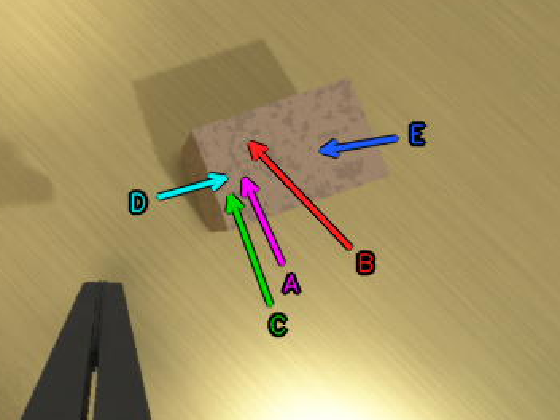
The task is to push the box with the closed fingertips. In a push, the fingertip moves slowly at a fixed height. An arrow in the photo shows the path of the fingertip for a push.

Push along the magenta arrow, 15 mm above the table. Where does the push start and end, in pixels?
From (282, 263) to (244, 180)

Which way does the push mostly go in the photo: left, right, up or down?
up

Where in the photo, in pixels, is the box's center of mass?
(273, 161)

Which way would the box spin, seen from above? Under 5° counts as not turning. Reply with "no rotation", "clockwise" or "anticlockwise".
clockwise
